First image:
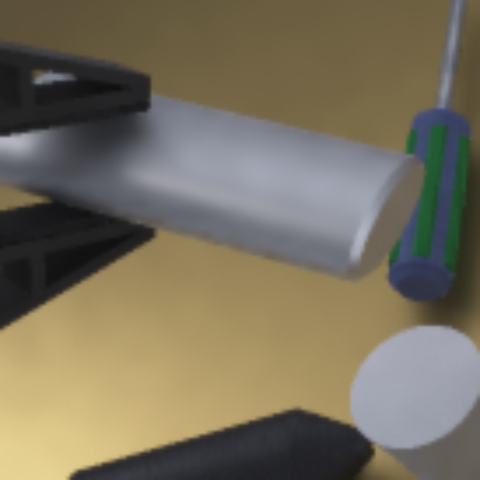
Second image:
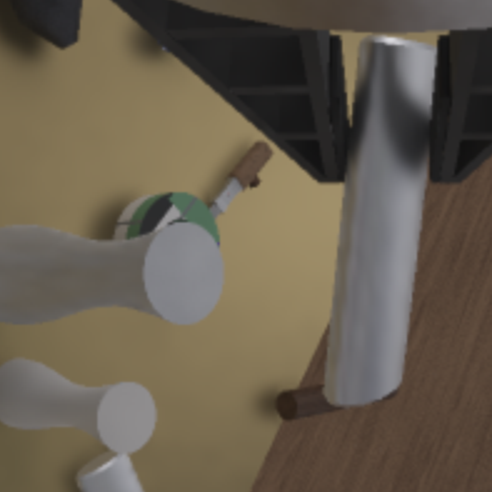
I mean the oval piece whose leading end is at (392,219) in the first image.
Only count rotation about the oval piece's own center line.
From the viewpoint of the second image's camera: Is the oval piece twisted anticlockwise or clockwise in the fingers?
clockwise
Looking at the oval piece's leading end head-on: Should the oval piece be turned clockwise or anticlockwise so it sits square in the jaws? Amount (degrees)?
23° clockwise
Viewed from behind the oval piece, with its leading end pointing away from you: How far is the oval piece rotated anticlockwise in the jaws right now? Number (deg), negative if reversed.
-23
